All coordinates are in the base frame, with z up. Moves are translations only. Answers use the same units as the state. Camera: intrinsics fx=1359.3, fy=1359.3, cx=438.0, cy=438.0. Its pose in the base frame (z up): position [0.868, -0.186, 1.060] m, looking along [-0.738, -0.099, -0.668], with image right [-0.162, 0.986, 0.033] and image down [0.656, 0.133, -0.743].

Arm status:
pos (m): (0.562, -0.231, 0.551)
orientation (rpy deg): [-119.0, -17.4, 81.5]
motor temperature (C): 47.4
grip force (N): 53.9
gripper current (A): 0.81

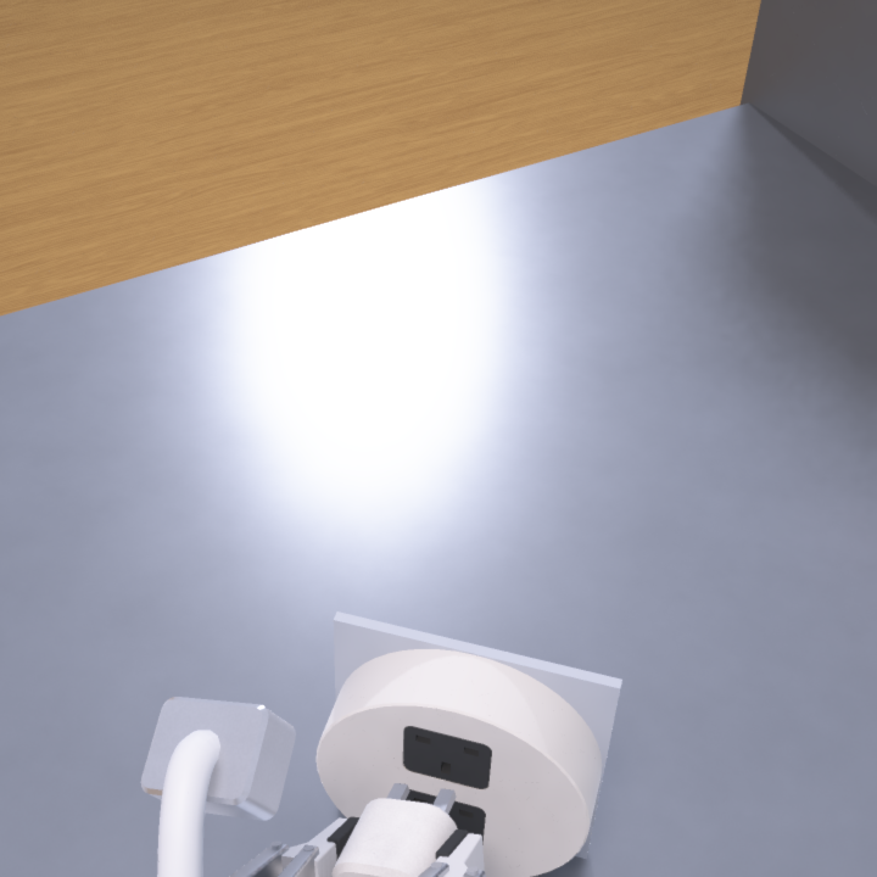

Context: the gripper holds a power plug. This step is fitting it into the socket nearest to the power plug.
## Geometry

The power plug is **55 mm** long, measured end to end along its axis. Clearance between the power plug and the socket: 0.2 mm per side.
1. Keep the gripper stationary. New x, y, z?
(0.562, -0.231, 0.551)
